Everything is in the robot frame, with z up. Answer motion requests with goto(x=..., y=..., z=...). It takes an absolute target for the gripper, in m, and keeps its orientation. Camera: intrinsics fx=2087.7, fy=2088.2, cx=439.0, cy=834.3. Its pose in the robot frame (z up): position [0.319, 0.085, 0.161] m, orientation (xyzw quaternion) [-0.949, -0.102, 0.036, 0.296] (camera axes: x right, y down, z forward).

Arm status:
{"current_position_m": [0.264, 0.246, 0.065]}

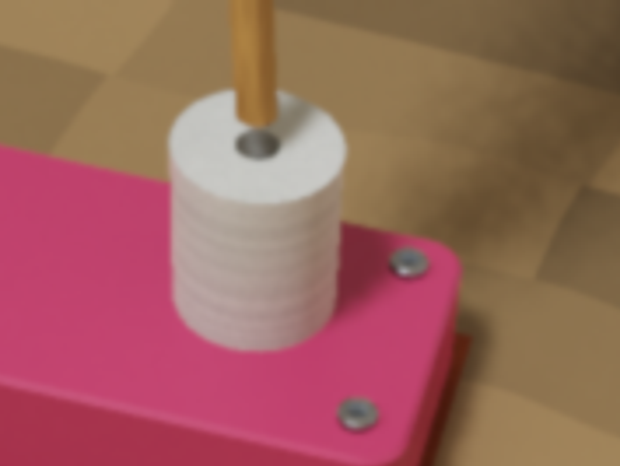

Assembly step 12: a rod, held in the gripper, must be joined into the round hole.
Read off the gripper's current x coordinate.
0.264
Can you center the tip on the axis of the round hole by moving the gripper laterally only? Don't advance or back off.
goto(x=0.264, y=0.246, z=0.065)
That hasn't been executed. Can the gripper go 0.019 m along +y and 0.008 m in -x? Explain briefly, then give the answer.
Now at [0.264, 0.246, 0.065]
Move by [-0.008, 0.019, 0.000]
x: 0.264 - 0.008 = 0.256
y: 0.246 + 0.019 = 0.265
z: 0.065 + 0.000 = 0.065
=> goto(x=0.256, y=0.265, z=0.065)
